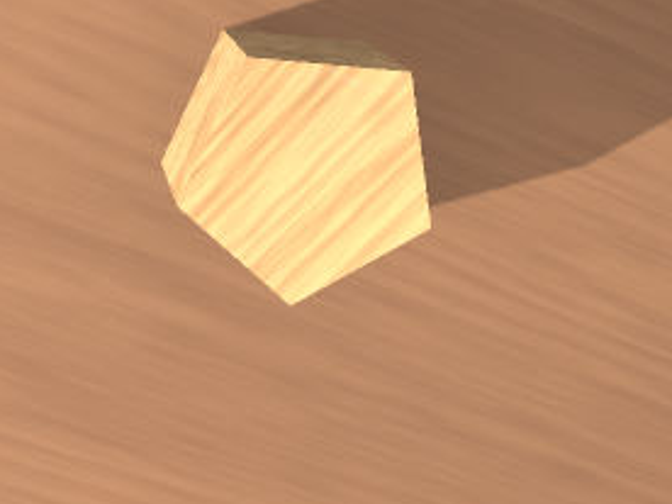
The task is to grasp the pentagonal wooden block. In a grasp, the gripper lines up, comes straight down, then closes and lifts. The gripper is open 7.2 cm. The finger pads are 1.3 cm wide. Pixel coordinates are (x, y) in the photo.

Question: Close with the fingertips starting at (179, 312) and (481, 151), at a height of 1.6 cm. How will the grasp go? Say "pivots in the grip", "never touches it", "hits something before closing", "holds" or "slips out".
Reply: holds
